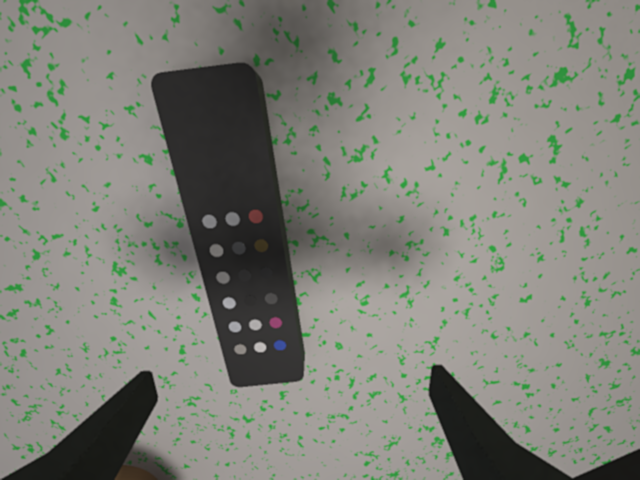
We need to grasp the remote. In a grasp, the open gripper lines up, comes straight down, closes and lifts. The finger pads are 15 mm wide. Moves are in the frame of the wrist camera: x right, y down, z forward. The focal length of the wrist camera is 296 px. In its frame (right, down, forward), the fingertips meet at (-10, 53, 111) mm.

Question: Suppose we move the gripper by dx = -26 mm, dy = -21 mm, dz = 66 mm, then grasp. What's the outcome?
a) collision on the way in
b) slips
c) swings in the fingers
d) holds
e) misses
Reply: d

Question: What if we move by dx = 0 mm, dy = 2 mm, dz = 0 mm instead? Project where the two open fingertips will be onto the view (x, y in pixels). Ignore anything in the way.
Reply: (155, 390) and (429, 385)

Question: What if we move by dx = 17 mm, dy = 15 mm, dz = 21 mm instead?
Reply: (219, 395) and (451, 391)

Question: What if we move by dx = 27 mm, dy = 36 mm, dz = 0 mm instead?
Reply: (228, 479) and (502, 473)

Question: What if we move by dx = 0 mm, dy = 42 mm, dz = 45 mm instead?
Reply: (202, 422) and (398, 418)
